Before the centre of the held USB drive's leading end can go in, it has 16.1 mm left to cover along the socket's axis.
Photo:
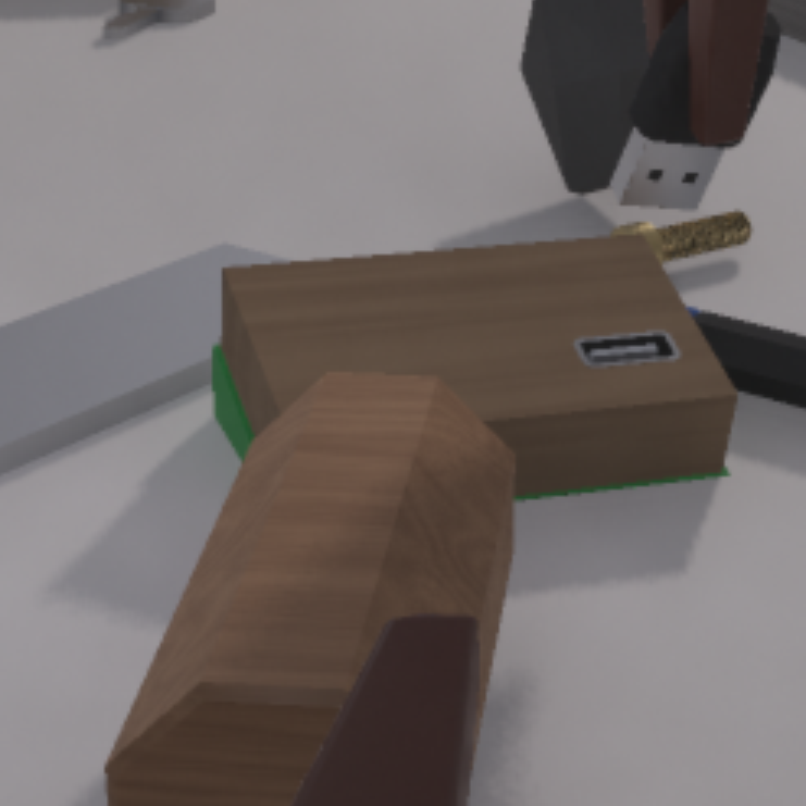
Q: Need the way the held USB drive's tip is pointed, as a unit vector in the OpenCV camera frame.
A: [-0.35, 0.62, 0.70]
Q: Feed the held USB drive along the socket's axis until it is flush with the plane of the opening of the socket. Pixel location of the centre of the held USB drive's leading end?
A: [637, 295]
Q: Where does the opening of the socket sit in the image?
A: [627, 349]
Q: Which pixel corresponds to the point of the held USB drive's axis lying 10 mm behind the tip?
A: [678, 140]
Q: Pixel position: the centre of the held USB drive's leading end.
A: [653, 198]
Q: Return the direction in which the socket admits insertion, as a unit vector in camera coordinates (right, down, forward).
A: [-0.14, 0.71, 0.69]
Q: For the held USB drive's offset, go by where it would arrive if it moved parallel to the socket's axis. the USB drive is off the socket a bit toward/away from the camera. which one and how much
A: away, 13.2 mm
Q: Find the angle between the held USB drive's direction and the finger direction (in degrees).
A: 21
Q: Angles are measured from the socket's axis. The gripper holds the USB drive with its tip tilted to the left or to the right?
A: The tip is tilted to the left.
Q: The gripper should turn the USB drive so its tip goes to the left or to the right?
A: So the tip goes to the right.
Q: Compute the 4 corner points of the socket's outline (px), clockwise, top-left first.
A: [578, 342], [663, 334], [676, 356], [590, 364]
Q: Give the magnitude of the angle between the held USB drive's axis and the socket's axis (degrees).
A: 13
